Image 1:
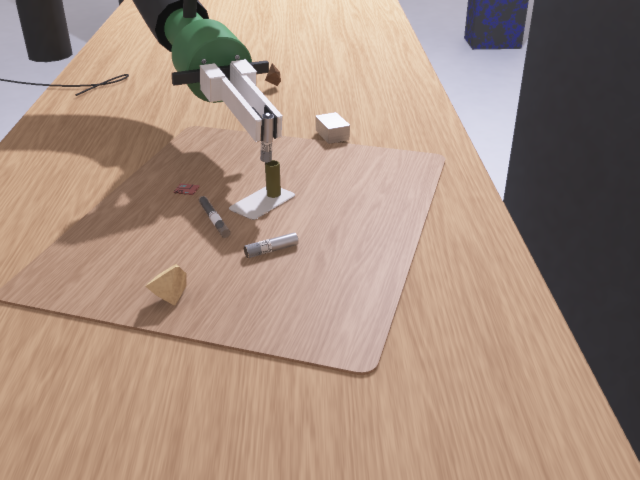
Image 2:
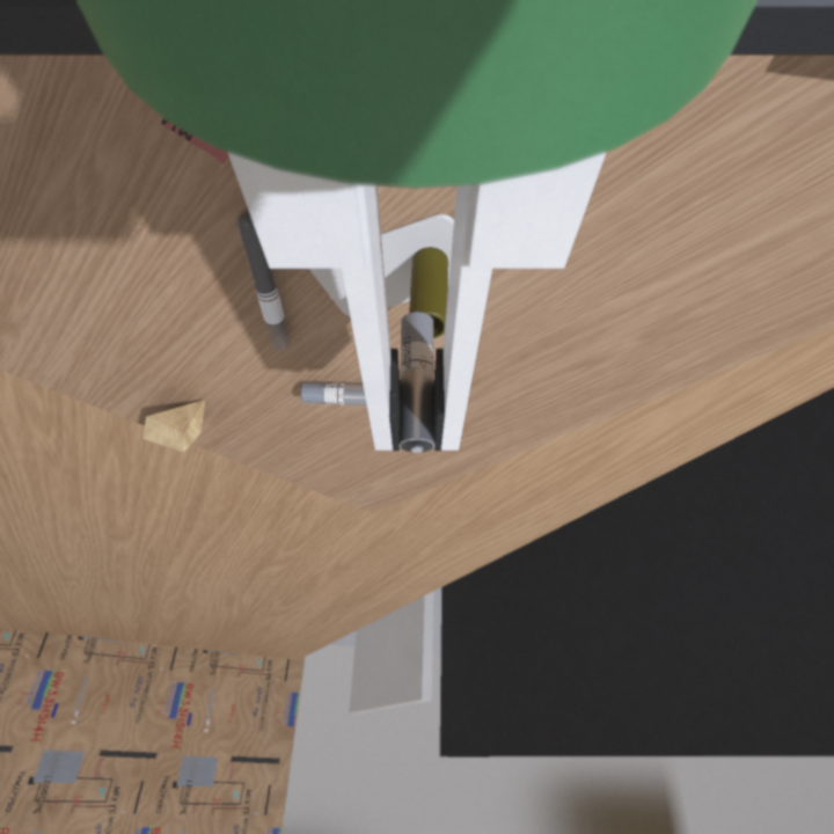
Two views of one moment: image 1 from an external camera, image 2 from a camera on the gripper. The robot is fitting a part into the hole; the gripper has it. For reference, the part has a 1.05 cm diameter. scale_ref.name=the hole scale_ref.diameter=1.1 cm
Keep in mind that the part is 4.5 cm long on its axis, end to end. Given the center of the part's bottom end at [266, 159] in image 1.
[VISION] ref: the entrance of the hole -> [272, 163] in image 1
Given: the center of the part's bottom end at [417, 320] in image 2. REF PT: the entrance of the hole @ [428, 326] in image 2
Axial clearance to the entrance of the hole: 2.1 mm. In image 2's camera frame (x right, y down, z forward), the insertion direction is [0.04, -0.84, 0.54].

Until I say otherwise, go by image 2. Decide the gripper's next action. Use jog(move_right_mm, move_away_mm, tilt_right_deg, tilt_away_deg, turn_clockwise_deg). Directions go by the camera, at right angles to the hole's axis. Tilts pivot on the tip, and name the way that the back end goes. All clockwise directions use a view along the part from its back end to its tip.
jog(3.7, 5.1, -2, -8, 0)
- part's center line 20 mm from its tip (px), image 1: [266, 140]
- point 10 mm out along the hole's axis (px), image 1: [271, 152]
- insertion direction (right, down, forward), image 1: [0.01, 0.84, 0.54]
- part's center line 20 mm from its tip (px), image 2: [417, 374]
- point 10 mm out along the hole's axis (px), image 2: [427, 350]
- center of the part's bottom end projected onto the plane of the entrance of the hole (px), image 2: [417, 315]
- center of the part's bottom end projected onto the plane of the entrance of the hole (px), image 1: [266, 161]
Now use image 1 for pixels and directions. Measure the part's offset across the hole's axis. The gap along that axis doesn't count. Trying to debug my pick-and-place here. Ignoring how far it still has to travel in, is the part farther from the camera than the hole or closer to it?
Farther
